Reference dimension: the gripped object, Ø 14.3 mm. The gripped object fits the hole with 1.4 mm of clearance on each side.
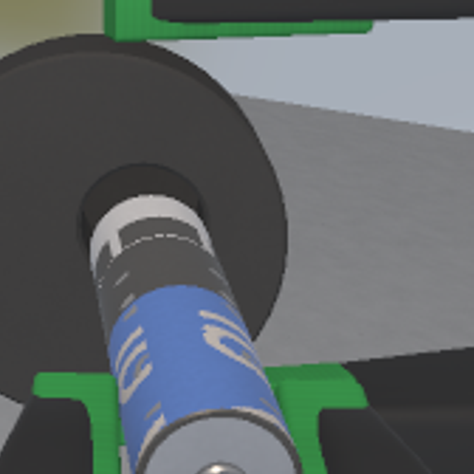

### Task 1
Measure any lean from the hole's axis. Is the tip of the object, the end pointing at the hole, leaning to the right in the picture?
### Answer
No
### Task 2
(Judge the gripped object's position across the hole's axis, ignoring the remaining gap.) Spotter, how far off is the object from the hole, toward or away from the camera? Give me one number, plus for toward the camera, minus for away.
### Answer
+4.3 mm
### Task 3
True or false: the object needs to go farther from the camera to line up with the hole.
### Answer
True
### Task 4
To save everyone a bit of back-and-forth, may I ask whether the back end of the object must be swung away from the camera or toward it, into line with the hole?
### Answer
Toward
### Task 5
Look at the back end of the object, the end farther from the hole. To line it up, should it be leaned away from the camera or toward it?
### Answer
Toward it
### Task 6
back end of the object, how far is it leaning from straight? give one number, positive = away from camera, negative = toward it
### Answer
+6.3°
